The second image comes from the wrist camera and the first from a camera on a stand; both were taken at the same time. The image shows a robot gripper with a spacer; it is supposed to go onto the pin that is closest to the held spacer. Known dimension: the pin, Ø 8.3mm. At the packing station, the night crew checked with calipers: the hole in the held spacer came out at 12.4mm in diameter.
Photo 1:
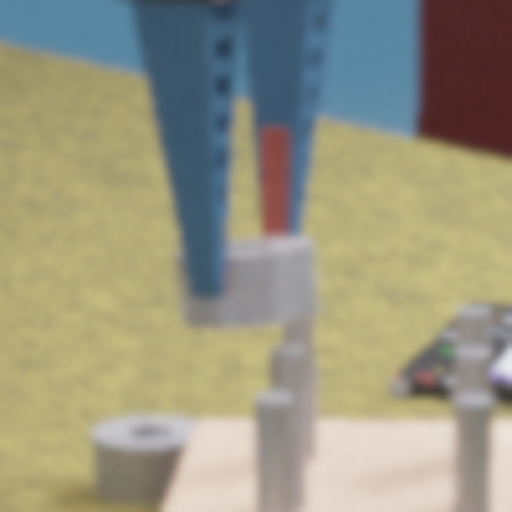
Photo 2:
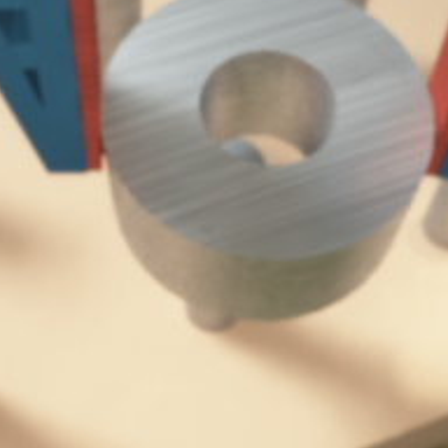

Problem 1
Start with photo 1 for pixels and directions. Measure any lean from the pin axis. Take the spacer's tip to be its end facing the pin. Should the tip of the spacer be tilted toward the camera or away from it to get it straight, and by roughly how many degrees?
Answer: Away from the camera, 5°
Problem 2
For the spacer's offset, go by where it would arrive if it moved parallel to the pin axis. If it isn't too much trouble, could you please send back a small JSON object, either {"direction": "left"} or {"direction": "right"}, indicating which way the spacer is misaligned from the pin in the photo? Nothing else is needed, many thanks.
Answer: {"direction": "left"}
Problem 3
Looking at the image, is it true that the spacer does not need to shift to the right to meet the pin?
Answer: No
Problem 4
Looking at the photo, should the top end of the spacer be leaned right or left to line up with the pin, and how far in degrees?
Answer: Right, 5°
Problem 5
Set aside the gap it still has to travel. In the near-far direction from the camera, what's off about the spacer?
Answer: It's too far from the camera.
